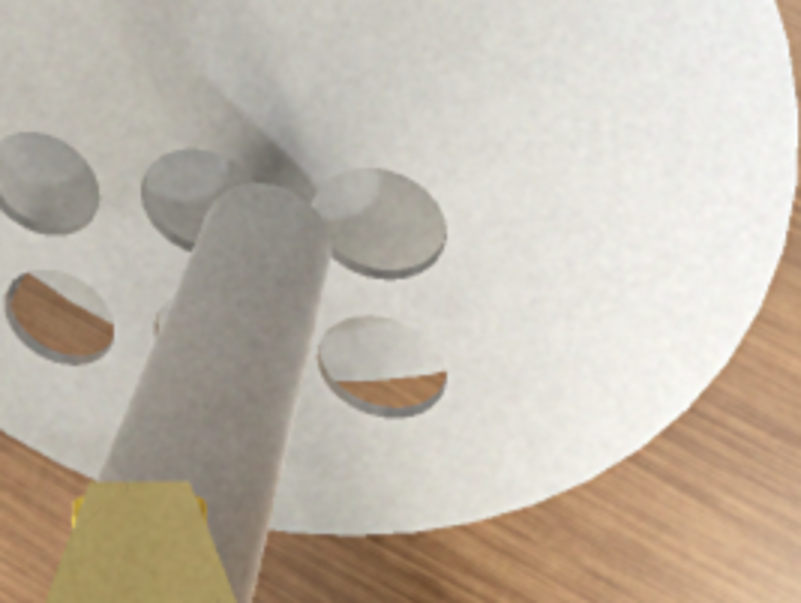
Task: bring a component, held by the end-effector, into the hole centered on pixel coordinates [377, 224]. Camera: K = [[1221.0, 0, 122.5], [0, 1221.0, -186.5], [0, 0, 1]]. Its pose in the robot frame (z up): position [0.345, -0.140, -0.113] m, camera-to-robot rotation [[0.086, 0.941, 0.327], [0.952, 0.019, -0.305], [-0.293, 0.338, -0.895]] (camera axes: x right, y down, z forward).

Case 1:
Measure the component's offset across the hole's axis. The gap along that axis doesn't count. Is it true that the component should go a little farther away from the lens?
No
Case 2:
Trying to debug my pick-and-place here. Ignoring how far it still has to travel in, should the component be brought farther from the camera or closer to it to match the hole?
Closer
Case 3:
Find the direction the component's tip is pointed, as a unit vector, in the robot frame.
[0.09, -0.01, -1.00]
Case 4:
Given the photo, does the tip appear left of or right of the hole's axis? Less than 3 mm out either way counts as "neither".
left
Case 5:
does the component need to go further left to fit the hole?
no
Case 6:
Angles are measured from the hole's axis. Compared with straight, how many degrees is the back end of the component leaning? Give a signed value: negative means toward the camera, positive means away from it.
-5°
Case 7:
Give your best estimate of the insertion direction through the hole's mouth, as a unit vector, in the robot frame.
[0.00, 0.00, -1.00]
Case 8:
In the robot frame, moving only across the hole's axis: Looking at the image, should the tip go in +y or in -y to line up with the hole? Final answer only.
+y
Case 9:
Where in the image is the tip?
(267, 241)
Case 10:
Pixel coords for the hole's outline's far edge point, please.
(365, 276)
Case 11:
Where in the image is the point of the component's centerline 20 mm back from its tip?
(236, 335)
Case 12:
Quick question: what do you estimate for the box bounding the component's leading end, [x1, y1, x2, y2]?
[204, 183, 331, 297]
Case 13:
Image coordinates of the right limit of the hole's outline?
(445, 244)
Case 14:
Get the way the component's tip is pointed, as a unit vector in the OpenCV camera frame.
[0.29, -0.25, 0.92]
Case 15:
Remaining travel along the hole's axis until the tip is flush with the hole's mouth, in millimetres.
6 mm
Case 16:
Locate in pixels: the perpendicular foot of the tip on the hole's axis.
(372, 254)
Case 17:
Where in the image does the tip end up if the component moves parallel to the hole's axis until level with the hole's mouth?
(275, 212)
